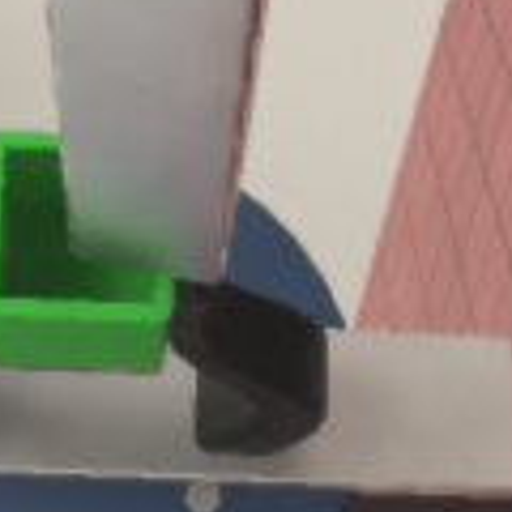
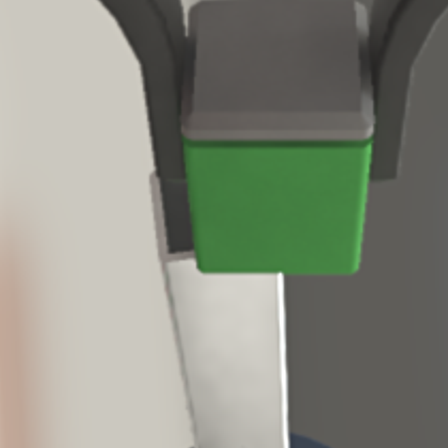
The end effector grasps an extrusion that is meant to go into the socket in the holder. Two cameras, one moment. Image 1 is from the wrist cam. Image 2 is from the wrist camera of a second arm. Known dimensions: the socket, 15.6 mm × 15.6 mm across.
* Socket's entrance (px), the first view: (77, 224)
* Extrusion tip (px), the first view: (159, 198)
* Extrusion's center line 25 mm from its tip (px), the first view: (162, 113)
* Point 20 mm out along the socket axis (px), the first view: (76, 160)
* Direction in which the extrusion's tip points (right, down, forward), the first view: [-0.01, 0.37, 0.93]
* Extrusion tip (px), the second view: (213, 207)
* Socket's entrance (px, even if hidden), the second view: (277, 211)
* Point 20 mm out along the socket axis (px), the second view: (277, 305)
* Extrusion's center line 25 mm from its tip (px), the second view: (226, 320)
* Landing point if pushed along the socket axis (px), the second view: (212, 197)
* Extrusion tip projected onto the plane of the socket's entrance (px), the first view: (159, 205)

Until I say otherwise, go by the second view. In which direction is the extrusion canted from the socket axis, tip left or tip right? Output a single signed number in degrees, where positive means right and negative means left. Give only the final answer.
-1

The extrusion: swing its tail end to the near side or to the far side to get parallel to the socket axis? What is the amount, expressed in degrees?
0 degrees

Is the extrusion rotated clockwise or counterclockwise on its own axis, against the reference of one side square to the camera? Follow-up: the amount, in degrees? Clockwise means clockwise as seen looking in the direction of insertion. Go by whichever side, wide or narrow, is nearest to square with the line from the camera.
2 degrees clockwise

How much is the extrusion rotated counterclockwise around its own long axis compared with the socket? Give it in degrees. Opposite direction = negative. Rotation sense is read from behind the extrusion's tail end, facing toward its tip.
-9

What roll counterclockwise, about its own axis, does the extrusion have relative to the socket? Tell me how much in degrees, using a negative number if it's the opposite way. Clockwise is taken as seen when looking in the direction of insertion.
-9

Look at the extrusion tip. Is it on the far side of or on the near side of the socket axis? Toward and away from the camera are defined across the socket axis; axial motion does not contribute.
Far side

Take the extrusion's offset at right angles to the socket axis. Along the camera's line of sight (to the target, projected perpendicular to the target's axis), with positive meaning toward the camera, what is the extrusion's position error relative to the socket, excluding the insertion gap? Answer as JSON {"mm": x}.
{"mm": -2.7}
